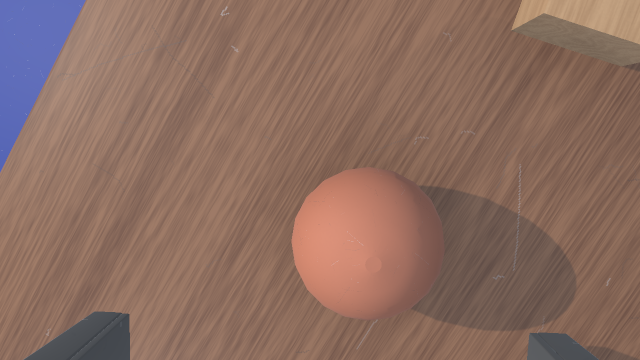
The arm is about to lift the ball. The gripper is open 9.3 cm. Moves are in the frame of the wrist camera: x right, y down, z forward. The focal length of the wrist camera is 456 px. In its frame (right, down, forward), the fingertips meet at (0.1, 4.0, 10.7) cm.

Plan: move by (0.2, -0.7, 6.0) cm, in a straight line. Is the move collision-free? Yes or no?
Yes

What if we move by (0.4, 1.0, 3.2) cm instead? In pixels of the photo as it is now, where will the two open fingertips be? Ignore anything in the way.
(186, 336) and (491, 350)

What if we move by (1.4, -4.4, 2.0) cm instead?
(210, 160) and (543, 172)

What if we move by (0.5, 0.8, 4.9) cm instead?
(204, 314) and (475, 327)

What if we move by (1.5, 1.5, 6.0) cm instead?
(239, 323) and (493, 335)
